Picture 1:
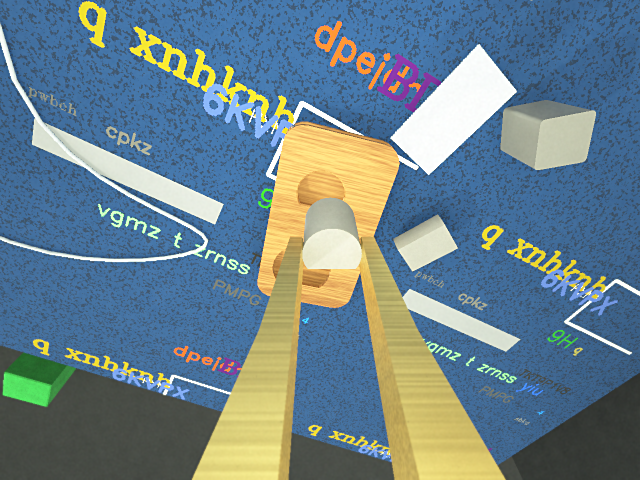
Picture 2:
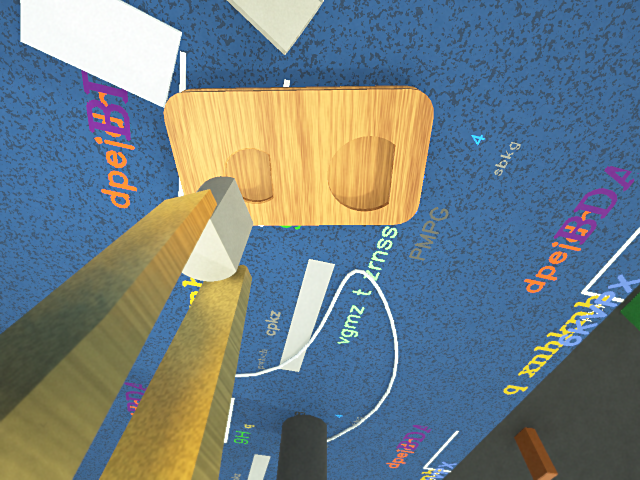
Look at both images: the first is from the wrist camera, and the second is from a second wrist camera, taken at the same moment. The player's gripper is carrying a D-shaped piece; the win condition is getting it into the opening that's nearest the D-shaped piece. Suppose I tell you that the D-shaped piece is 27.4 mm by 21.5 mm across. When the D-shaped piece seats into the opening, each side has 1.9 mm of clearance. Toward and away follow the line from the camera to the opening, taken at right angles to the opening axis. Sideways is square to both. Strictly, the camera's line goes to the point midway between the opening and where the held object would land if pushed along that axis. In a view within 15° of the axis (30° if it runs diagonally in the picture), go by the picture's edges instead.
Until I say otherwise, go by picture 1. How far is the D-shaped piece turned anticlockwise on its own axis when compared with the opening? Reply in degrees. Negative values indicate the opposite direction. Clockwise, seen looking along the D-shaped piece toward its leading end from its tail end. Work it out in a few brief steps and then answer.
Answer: Across its leading end, its midline runs from [305, 220] to [354, 220]
Matched to the opening, that would run from [305, 215] to [353, 225]
So it's rolled about 14° anticlockwise
=> 14
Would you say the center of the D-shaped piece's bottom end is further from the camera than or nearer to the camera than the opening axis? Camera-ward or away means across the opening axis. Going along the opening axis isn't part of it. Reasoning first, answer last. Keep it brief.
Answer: Picture 1: leading end at [330, 220], opening at [321, 194]
Picture 2: leading end at [227, 205], opening at [253, 177]
Let g be the gap along the axis, d the offset away from picture 1's camera, and s the offset to the right in picture 1
s ≈ 4.8 mm
In picture 1 it looks 14.4 mm out along the axis: 0.38 g + 0.92 d - 0.03 s = 14.4
In picture 2 it looks 16.0 mm out along the axis: 0.43 g - 0.65 d - 0.63 s = 16.0
Solving: g = 41.9 mm, d = -1.5 mm
=> Nearer
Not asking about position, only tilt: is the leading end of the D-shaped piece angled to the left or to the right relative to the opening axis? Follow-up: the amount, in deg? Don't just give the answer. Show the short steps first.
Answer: Leading end at [330, 220]
30 mm back along its center line: [331, 249]
If it were straight, that would be at [331, 249]
The difference has a component of 0.0 px to the right
At about 2.12 px/mm, that's 0.0 / 2.12 = 0.0 mm
Its tail end leans asin(0.0 / 30) = 0° that way
=> 0°
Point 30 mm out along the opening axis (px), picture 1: [321, 214]
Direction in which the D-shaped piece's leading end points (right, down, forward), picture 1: [0.00, -0.50, 0.87]
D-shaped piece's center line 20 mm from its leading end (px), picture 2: [215, 229]
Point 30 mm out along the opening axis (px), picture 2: [241, 201]
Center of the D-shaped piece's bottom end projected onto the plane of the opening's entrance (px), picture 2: [246, 170]
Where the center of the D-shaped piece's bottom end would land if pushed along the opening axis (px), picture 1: [328, 191]
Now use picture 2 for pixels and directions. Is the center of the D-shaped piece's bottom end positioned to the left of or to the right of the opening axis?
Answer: Left
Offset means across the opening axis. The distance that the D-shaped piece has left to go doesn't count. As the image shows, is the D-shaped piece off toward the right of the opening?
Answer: No
